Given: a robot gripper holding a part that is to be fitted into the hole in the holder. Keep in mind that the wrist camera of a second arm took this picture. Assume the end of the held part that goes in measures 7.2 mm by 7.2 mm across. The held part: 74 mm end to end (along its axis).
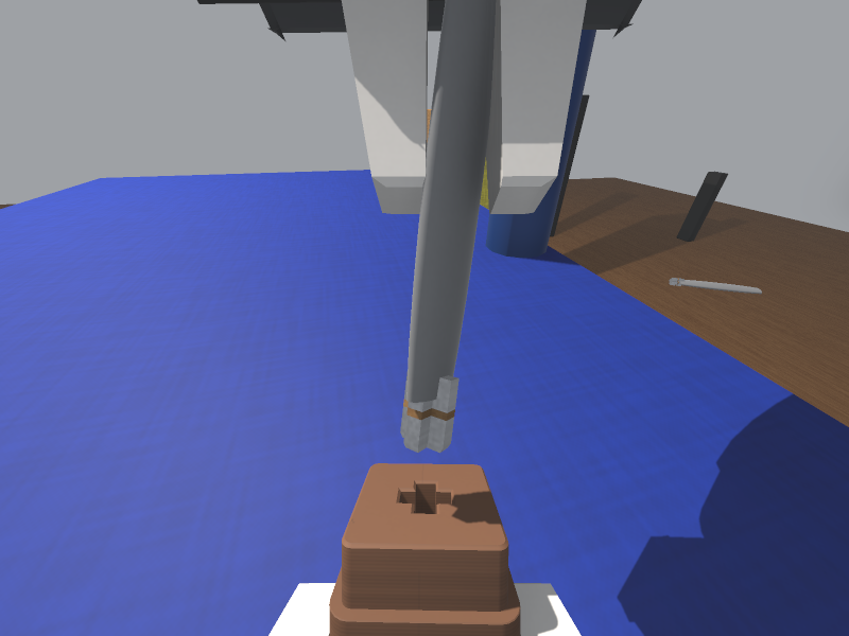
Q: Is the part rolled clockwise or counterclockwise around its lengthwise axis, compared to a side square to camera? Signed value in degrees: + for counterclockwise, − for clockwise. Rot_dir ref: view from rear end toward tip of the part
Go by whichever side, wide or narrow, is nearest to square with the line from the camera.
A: -30
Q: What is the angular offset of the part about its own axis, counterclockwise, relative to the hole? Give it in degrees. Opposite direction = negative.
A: -32
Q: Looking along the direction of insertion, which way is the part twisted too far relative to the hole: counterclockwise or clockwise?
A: clockwise
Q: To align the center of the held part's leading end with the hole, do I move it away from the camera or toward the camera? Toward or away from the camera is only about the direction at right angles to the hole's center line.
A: away
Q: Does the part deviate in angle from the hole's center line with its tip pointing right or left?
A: left
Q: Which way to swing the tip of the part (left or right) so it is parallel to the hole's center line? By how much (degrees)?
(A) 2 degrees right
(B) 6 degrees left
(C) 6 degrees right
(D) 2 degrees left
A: C
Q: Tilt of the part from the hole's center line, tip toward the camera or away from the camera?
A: away
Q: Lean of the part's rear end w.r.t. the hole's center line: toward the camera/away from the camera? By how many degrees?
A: toward, 2 degrees
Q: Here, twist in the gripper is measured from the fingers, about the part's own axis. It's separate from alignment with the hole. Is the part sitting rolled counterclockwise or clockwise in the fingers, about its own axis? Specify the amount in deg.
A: clockwise, 32 degrees
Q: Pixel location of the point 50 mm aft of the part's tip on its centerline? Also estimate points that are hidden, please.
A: [467, 81]
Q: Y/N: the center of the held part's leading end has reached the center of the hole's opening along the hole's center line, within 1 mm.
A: no
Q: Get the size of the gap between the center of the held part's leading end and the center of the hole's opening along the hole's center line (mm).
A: 10.3 mm
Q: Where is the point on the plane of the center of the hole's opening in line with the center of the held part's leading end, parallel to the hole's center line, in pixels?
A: [424, 513]
